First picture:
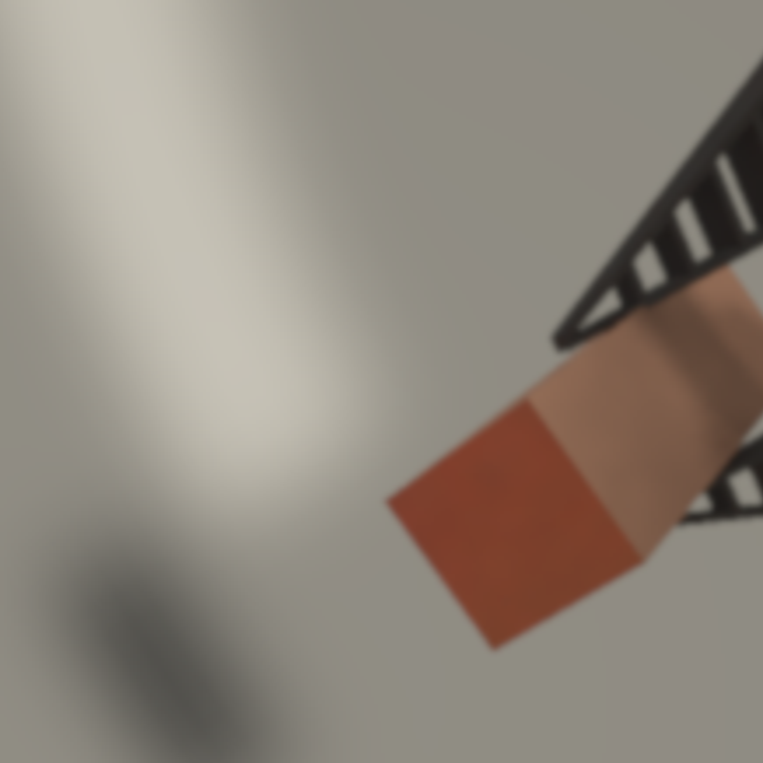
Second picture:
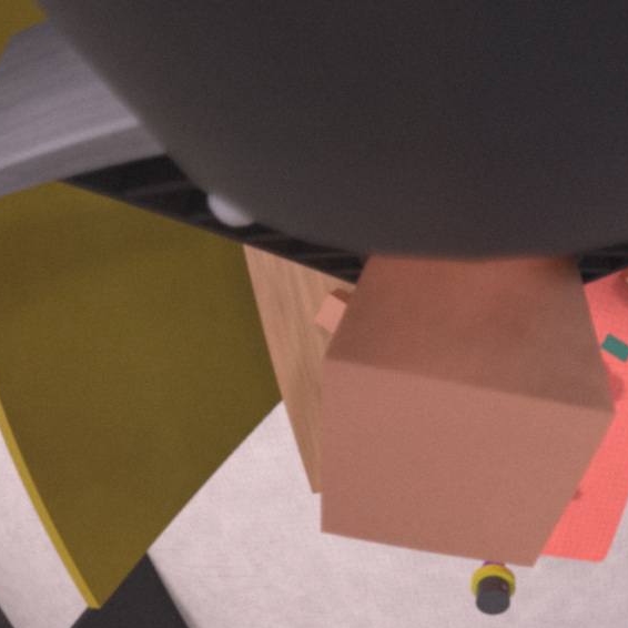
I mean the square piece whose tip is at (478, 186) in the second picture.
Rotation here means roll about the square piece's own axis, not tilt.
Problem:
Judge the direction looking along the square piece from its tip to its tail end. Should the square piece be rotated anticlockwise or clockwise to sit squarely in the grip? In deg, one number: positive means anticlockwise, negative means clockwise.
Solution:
-12
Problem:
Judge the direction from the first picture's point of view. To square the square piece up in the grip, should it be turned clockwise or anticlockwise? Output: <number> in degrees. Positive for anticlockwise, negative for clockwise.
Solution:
-12
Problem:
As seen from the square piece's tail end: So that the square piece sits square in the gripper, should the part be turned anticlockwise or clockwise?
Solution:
Anticlockwise
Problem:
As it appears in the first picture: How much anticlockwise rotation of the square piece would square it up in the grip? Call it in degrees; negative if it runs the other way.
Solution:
-12
